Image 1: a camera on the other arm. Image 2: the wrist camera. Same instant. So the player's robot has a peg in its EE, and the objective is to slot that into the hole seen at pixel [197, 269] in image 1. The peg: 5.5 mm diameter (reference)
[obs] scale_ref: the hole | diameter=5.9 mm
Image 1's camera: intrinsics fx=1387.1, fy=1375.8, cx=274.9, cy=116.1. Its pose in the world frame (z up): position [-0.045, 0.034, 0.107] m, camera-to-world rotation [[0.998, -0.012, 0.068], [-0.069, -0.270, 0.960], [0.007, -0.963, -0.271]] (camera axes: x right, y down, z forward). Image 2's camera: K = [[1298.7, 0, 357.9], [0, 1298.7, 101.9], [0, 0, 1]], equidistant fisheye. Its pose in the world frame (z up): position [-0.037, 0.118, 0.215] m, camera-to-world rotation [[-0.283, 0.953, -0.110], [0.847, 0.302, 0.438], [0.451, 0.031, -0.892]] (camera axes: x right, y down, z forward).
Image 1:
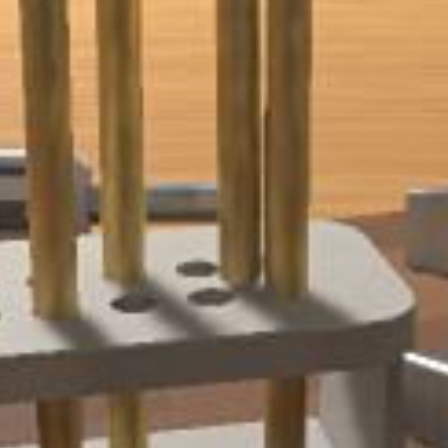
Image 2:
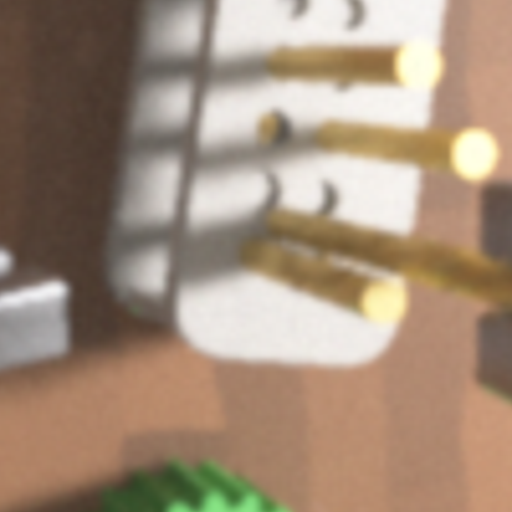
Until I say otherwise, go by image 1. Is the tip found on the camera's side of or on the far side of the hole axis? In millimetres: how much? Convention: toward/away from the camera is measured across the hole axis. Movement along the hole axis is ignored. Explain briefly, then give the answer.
Image 1: tip at [240, 275], hole at [197, 269]
Image 2: tip at [283, 224], hole at [323, 199]
Let g be the gap along the axis, d the offset away from image 1's camera, and s the offset to the right in image 1
s ≈ 5.5 mm
In image 1 it looks -0.9 mm out along the axis: 0.93 g + 0.37 d - 0.01 s = -0.9
In image 2 it looks -4.9 mm out along the axis: 0.44 g + 0.89 d - 0.09 s = -4.9
Solving: g = 1.3 mm, d = -5.6 mm
Answer: 5.6 mm to the camera's side
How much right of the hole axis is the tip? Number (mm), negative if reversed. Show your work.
Tip at [240, 275], hole at [197, 269]
Gap along the axis ≈ 1.3 mm
Pushed straight in, it lands at [240, 285]
Its miss has a component of 42.8 px right
Scale that way ≈ 7.75 px/mm
Offset = 42.8 / 7.75 = 5.5 mm
Answer: +5.5
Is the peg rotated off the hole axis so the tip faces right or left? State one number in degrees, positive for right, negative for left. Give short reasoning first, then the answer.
Tip at [240, 275]
30 mm back along its center line: [238, 47]
If it were straight, that would be at [240, 46]
The difference has a component of 2.1 px left
At about 8.25 px/mm, that's 2.1 / 8.25 = 0.3 mm
Its tail end leans asin(0.3 / 30) = 1° that way, so its tip points right
Answer: +1
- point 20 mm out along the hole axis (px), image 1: [196, 123]
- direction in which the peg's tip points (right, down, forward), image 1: [0.00, 0.96, 0.27]
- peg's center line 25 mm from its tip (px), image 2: [359, 244]
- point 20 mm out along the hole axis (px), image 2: [384, 213]
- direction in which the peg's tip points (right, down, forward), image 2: [-0.45, -0.02, 0.89]
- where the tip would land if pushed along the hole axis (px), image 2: [279, 223]
